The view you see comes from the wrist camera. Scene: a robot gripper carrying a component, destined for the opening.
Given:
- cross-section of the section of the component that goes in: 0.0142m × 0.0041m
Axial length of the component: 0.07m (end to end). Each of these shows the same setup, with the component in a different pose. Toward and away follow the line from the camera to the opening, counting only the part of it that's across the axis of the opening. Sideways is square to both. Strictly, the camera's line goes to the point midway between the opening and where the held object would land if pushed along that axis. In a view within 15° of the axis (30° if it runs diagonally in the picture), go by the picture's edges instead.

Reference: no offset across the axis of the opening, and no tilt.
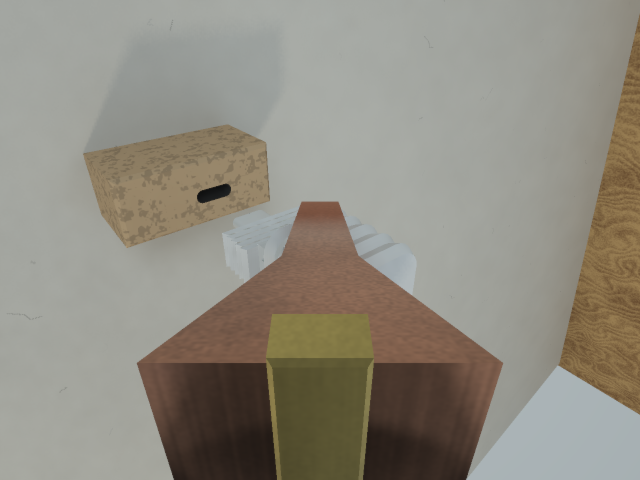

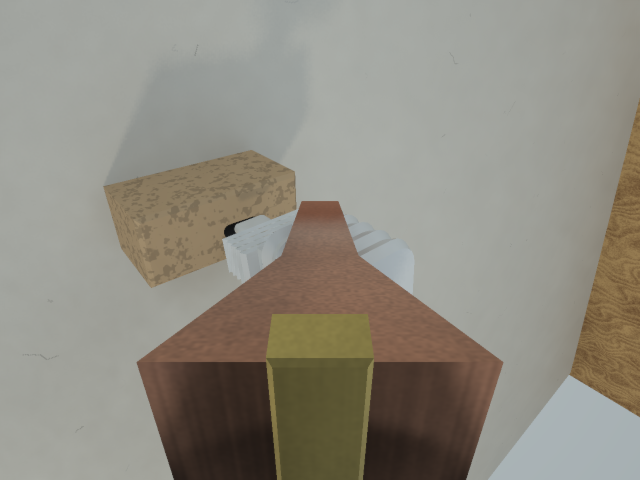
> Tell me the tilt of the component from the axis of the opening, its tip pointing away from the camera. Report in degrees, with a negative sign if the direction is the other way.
2
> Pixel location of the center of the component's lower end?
(249, 223)

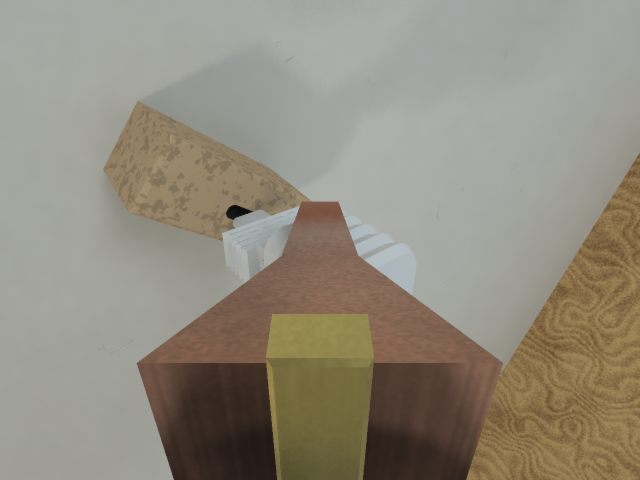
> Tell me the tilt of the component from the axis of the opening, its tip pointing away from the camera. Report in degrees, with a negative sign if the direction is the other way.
2
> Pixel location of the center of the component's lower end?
(248, 218)

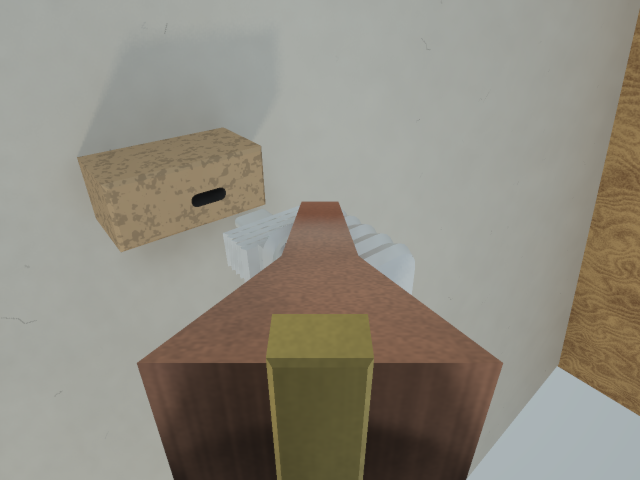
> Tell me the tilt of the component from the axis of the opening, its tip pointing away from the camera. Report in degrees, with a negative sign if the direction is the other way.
1
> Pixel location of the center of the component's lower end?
(250, 217)
